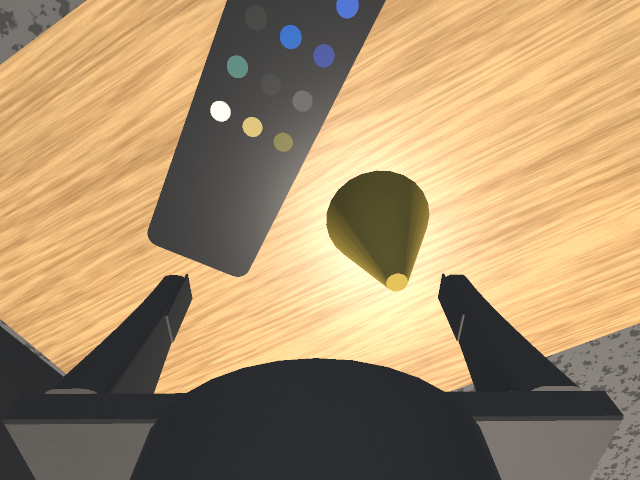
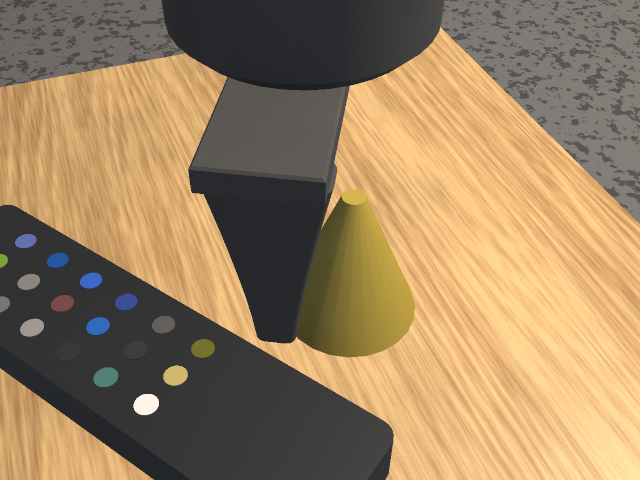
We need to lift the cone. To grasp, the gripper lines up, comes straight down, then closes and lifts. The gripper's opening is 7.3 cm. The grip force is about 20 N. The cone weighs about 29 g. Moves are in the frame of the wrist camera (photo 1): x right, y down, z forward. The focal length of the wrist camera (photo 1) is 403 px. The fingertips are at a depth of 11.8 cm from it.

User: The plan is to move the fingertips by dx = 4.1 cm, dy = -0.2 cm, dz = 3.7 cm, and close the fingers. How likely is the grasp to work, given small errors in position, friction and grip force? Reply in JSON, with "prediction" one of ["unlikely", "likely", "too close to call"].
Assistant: {"prediction": "too close to call"}

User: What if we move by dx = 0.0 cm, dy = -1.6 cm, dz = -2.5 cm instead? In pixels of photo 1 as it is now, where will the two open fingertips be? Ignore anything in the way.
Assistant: [156, 228] and [471, 227]

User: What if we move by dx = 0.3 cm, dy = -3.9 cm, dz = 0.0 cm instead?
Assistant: [199, 153] and [448, 153]

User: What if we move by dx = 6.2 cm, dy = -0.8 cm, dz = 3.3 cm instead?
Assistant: [384, 253] and [578, 253]
